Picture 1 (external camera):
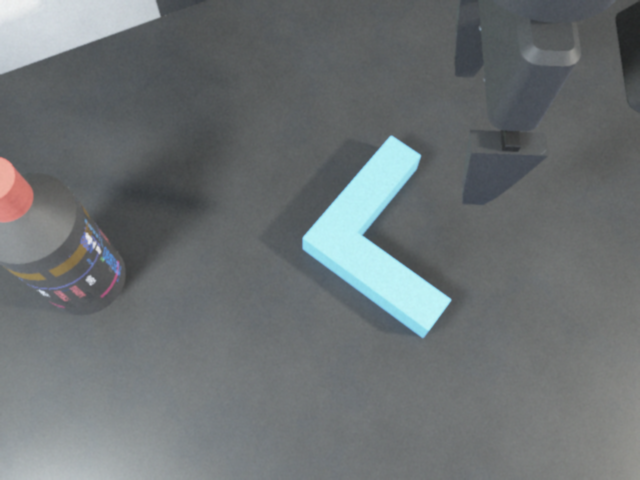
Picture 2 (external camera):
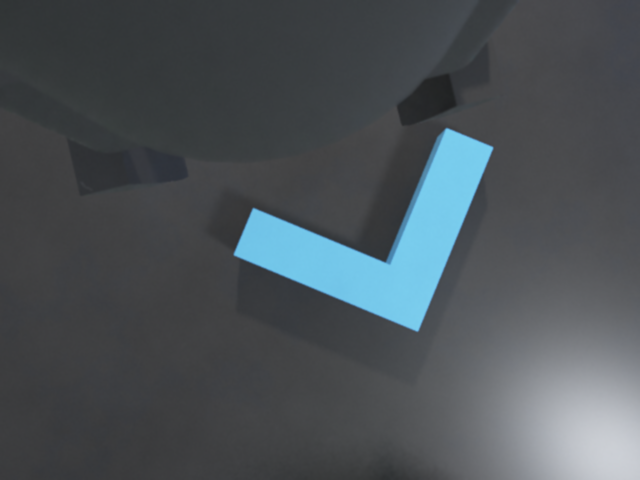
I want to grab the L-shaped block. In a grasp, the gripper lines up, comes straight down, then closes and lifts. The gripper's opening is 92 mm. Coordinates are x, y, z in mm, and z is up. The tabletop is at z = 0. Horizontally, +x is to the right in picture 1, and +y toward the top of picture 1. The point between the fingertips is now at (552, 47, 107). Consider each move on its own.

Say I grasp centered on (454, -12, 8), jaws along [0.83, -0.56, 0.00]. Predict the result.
A finger hits the L-shaped block on the way in.

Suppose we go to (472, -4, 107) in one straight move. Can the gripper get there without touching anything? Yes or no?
Yes

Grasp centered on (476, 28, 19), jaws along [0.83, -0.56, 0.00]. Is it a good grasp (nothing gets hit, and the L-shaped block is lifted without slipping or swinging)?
Yes

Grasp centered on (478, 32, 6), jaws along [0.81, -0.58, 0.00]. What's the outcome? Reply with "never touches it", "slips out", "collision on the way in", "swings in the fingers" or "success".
success

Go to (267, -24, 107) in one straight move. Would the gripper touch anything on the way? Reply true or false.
false

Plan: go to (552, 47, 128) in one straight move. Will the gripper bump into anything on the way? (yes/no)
no
